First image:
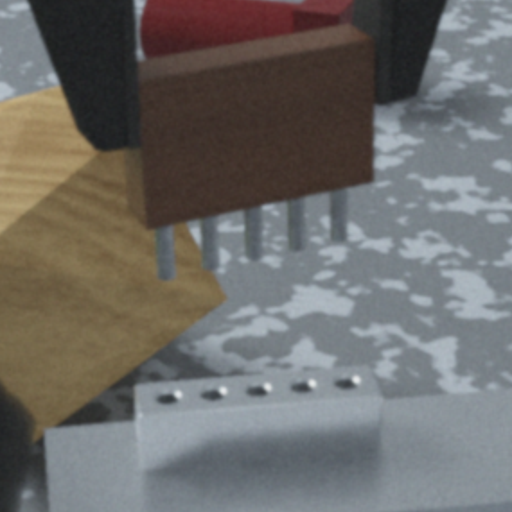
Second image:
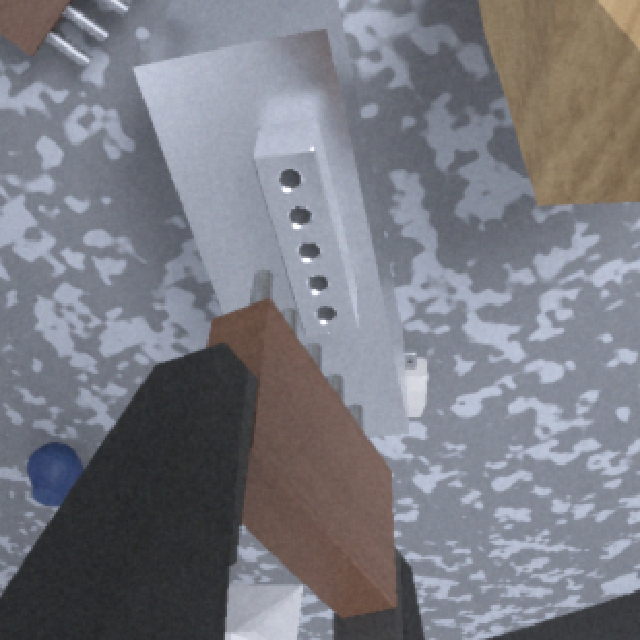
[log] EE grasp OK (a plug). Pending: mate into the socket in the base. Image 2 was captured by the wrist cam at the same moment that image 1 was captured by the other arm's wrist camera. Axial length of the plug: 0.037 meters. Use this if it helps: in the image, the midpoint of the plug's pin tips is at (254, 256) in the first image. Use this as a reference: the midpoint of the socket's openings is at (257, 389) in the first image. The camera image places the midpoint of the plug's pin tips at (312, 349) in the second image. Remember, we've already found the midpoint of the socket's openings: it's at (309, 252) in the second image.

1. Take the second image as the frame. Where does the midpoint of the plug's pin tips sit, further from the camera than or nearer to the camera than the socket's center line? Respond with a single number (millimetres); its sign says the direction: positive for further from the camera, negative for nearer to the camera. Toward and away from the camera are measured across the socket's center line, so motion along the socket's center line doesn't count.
-0.6
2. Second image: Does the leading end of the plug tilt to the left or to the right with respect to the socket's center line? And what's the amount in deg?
0 deg
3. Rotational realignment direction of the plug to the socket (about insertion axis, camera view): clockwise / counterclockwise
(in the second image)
clockwise
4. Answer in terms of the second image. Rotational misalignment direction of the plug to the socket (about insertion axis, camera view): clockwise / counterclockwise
counterclockwise
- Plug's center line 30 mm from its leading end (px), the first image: (248, 91)
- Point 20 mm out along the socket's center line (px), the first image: (256, 290)
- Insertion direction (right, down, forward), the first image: [0.01, 0.88, 0.48]
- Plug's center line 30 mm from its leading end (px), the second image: (305, 505)
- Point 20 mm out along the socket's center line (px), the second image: (304, 326)
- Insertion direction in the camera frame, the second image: [0.04, -0.63, 0.77]
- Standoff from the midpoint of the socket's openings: 25.6 mm
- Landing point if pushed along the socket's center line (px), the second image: (318, 250)
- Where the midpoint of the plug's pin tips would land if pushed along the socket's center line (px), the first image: (255, 384)
